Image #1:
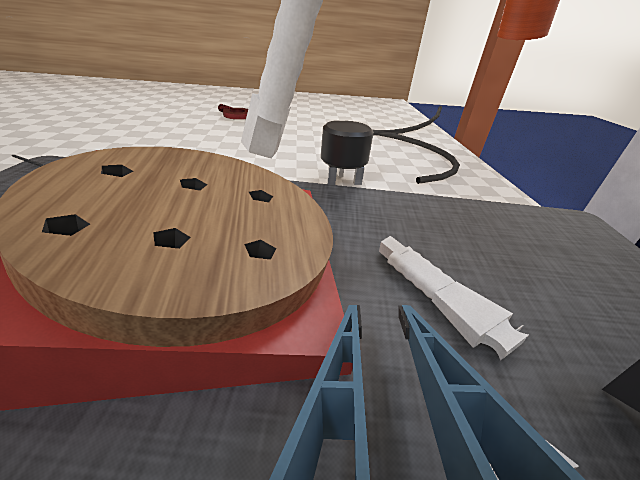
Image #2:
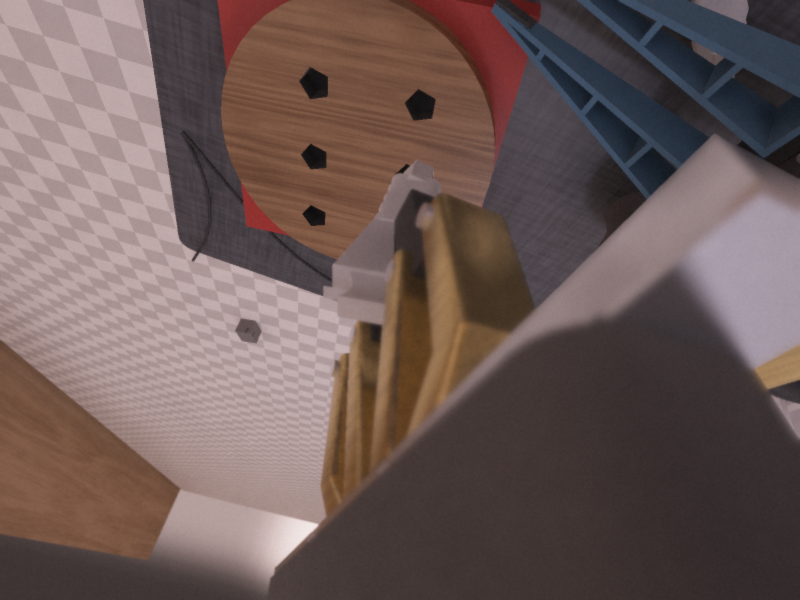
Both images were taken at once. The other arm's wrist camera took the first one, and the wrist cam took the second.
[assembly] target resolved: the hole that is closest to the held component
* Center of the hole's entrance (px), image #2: (420,106)
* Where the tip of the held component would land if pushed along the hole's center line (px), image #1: (240,258)
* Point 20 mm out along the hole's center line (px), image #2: (413,125)

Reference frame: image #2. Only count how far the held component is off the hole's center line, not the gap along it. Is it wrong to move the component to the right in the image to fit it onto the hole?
Yes

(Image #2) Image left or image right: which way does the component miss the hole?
Image right
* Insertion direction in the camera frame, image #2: [0.17, -0.67, 0.72]
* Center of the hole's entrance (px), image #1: (260,249)
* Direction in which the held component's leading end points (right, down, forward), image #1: [-0.36, 0.78, 0.51]
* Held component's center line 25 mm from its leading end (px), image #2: (409,206)
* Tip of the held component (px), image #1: (259,149)

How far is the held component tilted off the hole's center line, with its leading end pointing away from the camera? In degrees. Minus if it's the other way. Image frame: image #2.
5
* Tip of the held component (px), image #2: (420,174)
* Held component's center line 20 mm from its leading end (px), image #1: (279,78)
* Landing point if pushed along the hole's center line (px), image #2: (434,127)

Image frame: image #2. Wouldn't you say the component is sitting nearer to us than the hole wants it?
No

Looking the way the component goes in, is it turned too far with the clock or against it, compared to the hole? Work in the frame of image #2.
Against it

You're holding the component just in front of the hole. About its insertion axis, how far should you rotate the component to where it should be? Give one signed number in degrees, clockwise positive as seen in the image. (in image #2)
+3°
